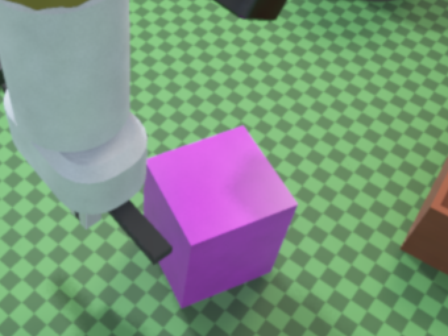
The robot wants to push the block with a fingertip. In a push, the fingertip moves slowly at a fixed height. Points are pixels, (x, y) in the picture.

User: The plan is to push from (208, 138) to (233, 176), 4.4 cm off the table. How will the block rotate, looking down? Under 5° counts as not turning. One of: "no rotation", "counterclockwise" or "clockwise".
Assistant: clockwise
